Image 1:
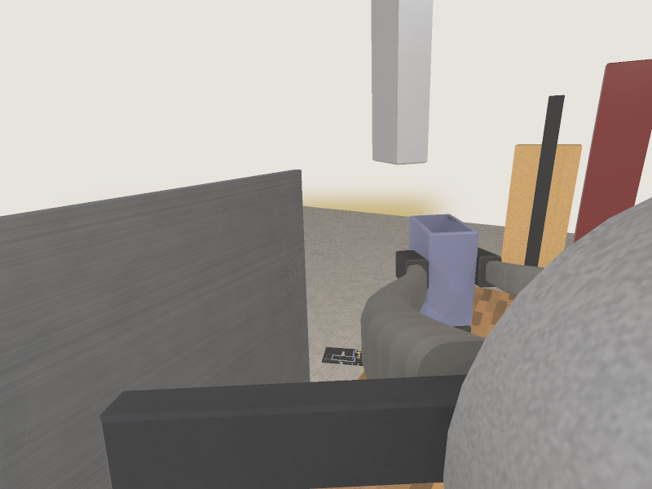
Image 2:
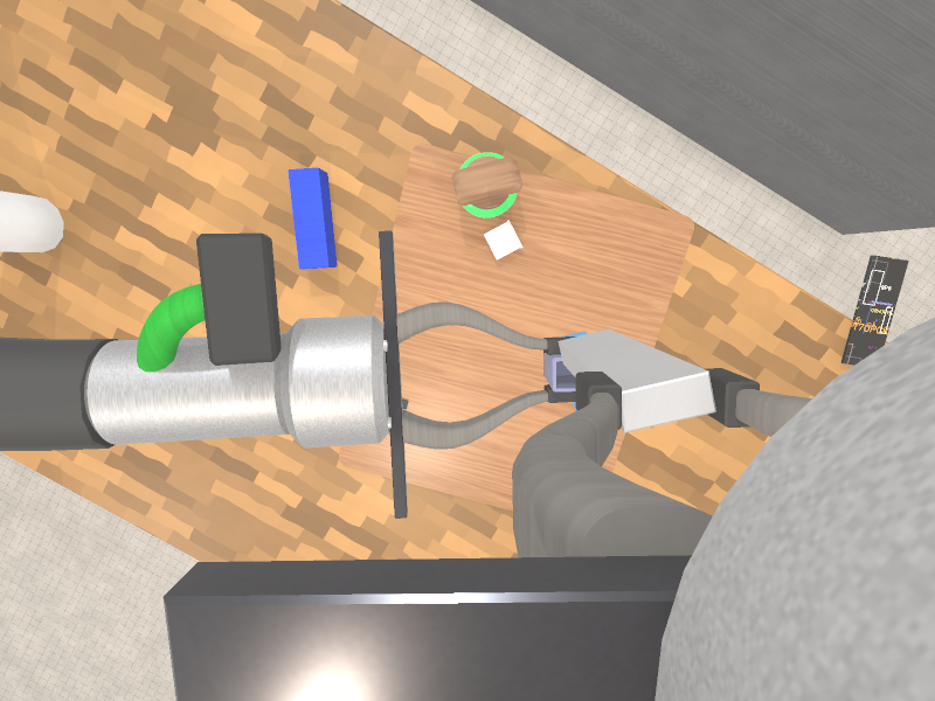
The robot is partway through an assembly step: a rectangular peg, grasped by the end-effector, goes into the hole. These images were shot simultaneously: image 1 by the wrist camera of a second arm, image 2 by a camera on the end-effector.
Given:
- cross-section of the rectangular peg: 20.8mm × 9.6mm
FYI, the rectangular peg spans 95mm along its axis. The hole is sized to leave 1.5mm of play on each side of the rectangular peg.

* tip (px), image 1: (397,161)
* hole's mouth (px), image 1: (440,222)
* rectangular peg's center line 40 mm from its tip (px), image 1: (399,19)
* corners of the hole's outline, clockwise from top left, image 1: (414,216), (447,214), (472,230), (432,232)
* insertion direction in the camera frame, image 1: [0.05, 0.96, 0.29]
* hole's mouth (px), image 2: (582,374)
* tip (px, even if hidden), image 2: (585,346)
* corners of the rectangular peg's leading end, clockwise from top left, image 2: (559,341), (607,330), (612,350), (564,362)
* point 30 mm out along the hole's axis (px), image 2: (596,388)
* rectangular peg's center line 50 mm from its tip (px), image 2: (616,367)
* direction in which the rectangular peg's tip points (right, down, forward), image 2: [0.03, -0.14, 0.99]
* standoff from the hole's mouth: 21.4 mm
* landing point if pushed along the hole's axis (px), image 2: (576,340)
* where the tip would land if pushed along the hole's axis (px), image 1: (397,227)
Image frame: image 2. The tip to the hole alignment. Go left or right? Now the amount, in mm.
right, 3.2 mm
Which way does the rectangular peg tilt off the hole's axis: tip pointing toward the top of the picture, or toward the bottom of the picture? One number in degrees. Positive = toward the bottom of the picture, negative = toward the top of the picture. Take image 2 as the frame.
0
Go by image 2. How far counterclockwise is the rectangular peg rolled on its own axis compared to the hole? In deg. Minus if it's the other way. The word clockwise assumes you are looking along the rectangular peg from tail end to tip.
12
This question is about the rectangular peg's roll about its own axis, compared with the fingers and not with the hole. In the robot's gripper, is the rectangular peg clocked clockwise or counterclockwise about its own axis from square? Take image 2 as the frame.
counterclockwise
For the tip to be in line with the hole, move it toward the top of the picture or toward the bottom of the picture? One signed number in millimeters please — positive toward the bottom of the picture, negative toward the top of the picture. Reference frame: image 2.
15.5
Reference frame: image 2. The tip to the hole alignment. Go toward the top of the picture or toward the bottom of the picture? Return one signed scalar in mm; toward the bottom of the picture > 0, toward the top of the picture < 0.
15.5
